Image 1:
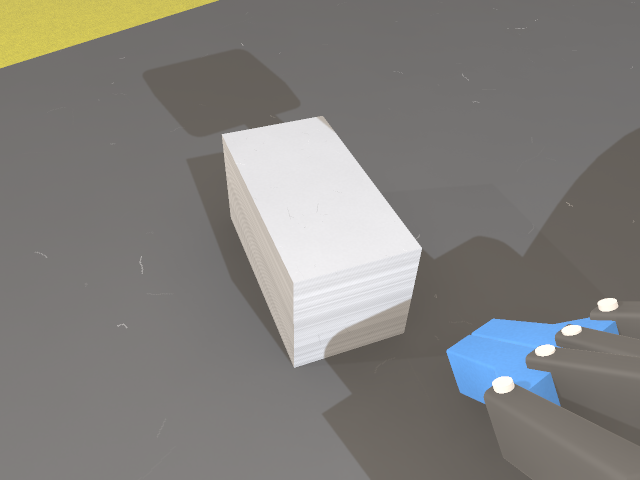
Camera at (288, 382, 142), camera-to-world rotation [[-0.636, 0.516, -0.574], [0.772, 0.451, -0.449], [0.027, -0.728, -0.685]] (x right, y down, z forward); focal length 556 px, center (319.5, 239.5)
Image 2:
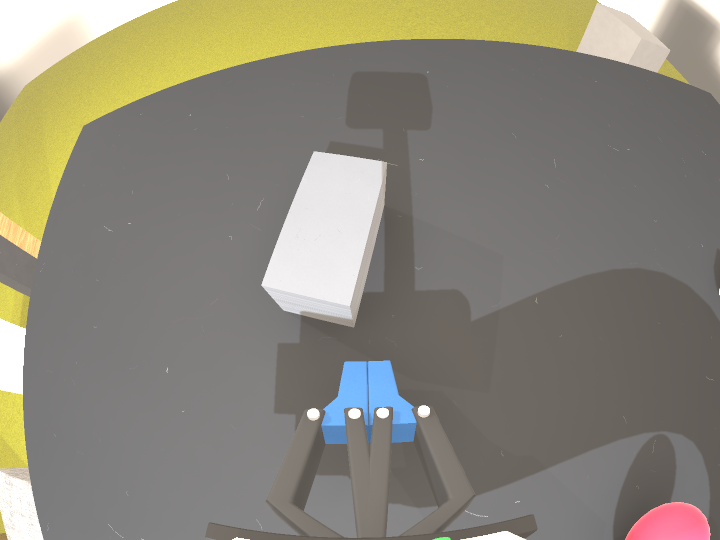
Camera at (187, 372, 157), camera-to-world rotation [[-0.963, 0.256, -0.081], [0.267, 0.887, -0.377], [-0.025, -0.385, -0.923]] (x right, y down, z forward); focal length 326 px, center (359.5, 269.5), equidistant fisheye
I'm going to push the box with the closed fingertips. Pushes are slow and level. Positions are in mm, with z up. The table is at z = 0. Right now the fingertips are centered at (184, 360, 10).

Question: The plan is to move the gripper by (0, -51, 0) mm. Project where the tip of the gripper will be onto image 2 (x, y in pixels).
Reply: (339, 271)

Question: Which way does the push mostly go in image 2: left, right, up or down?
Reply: up

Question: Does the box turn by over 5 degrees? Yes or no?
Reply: No

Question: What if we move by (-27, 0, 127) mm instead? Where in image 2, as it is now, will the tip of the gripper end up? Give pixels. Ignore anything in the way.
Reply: (611, 172)

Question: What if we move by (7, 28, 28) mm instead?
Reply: (369, 444)
